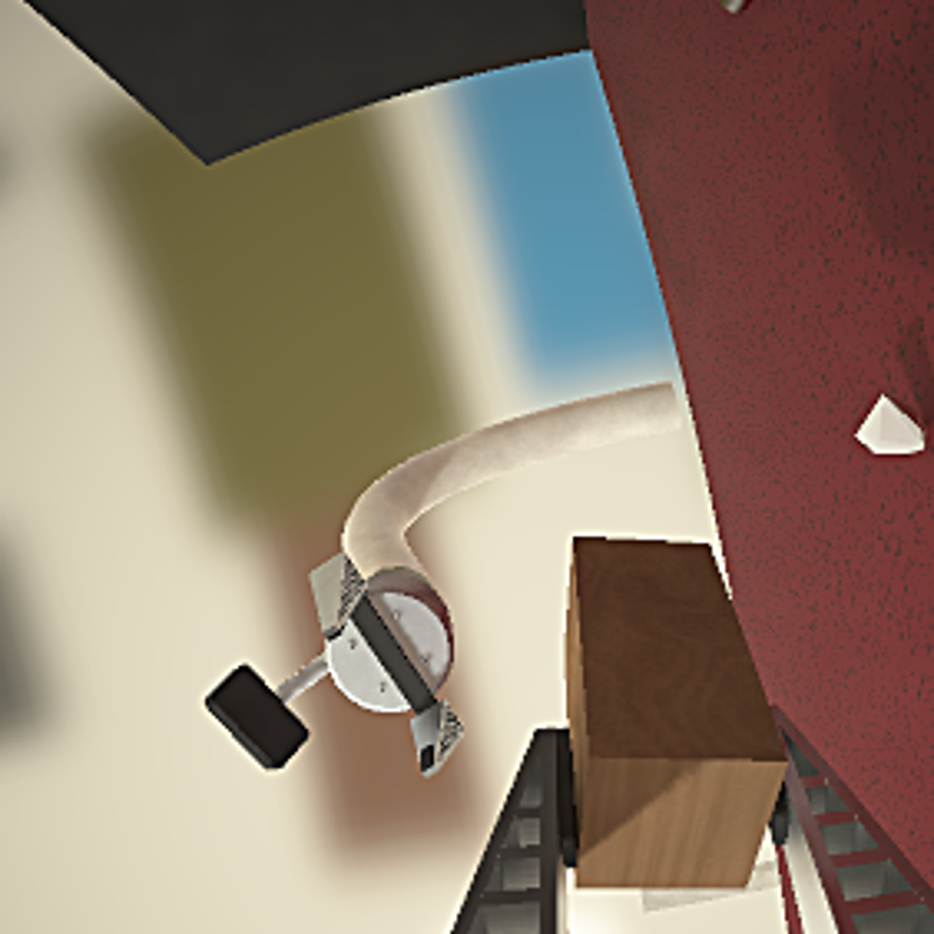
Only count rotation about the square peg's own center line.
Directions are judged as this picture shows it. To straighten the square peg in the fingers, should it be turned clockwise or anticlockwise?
anticlockwise
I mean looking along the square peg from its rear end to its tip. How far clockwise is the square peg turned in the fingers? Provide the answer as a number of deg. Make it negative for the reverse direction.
10
